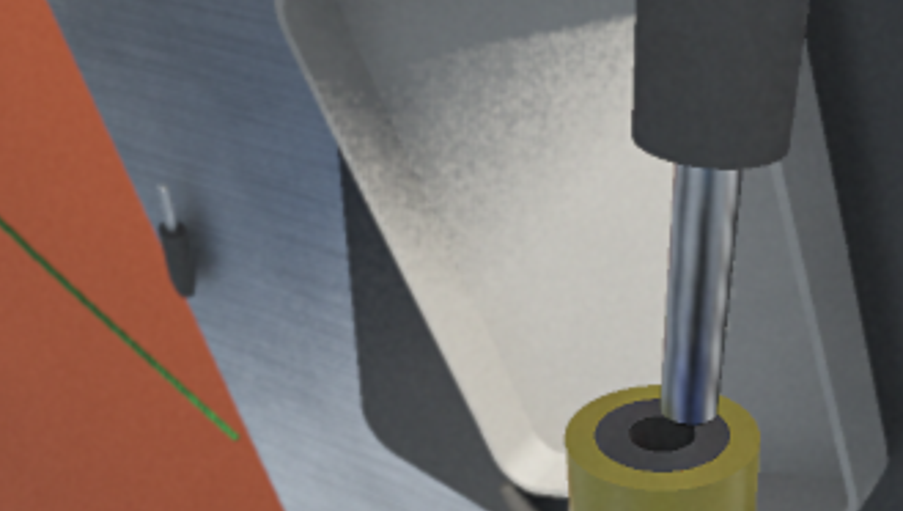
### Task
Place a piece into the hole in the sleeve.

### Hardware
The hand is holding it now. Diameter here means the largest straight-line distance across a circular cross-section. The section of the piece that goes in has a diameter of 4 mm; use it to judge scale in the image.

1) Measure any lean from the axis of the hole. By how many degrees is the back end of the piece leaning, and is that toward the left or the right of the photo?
3°, toward the right.
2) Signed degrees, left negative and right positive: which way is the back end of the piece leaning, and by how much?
+3°
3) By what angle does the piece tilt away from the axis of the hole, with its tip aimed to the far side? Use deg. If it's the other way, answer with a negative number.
1
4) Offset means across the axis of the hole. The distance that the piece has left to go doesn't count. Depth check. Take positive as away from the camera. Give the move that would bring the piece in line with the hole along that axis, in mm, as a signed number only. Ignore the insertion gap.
+1
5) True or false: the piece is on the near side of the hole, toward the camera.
True
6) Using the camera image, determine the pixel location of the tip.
(688, 415)
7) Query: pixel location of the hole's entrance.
(662, 433)
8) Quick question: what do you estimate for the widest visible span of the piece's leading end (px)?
41 px
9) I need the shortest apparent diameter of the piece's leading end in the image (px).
22 px
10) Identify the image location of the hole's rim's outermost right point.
(696, 434)
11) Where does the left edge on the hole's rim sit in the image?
(628, 433)
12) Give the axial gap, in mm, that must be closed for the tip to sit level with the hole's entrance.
2 mm
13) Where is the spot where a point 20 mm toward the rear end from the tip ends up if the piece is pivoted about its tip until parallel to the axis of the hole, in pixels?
(692, 99)
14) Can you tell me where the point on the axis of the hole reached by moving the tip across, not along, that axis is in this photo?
(662, 405)
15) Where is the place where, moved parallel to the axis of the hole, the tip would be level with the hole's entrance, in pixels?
(687, 444)
